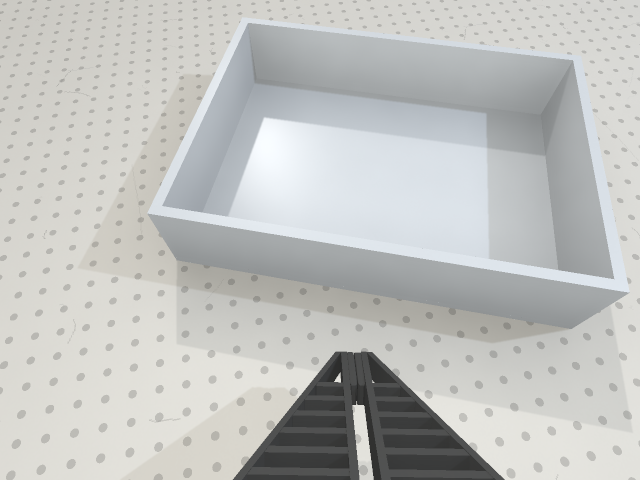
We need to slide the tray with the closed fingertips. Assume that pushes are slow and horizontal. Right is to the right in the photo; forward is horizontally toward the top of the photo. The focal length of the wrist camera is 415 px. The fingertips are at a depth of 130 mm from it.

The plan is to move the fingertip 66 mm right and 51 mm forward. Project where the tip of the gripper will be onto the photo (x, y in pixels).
[523, 224]

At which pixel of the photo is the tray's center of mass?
[384, 163]

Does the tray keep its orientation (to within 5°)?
No
